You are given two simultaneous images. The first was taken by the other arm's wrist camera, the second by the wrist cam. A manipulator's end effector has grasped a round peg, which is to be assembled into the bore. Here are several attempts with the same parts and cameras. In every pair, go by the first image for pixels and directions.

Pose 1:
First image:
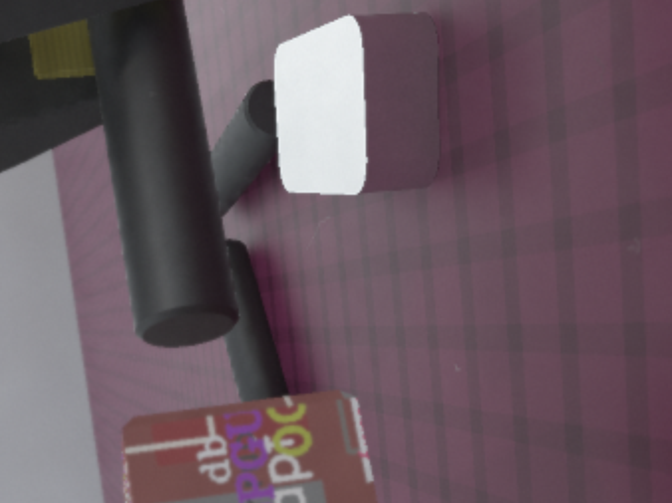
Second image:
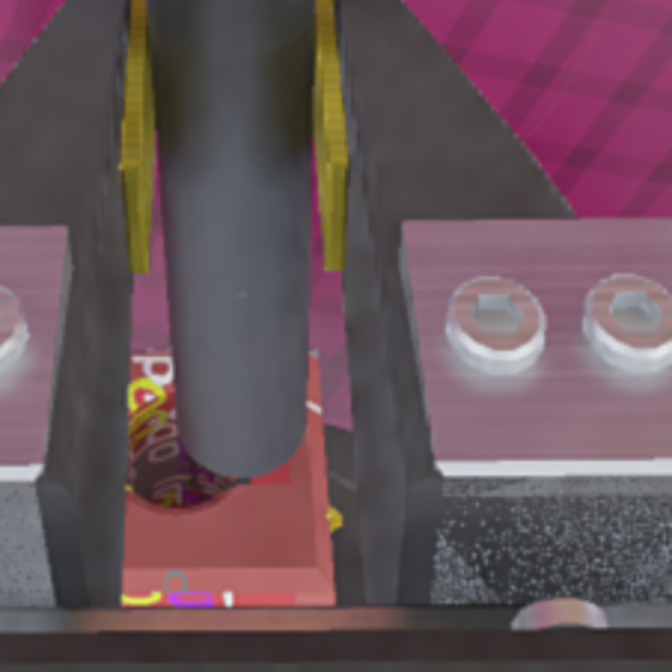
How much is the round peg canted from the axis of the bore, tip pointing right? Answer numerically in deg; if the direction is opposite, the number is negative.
0
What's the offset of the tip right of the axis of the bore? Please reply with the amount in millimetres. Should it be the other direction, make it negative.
-4.5
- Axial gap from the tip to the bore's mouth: 13.5 mm

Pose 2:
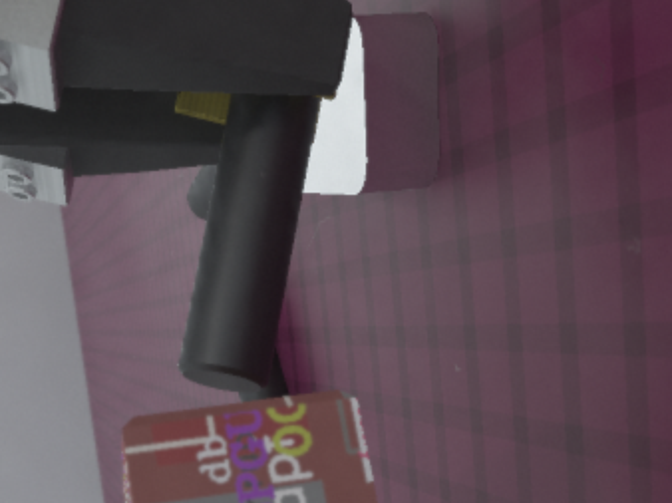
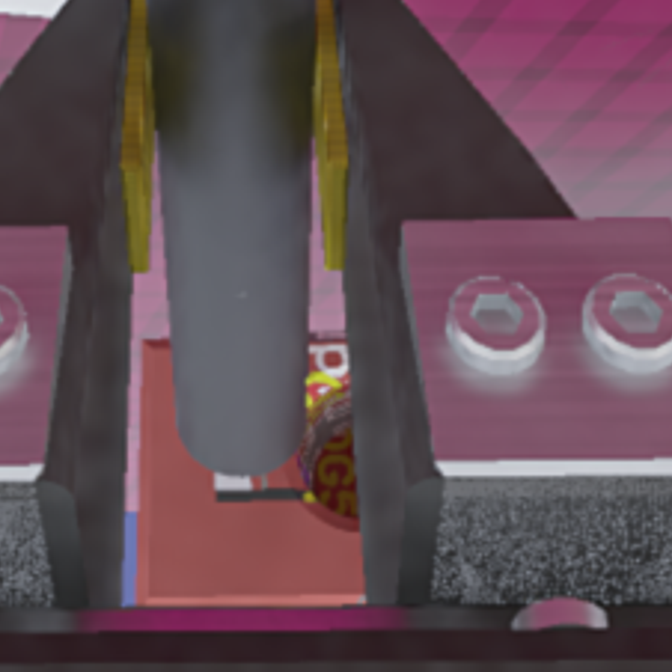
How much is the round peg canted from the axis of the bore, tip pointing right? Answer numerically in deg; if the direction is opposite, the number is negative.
-20
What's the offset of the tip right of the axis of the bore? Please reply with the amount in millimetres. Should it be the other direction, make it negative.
-1.0
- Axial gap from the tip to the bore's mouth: 11.6 mm
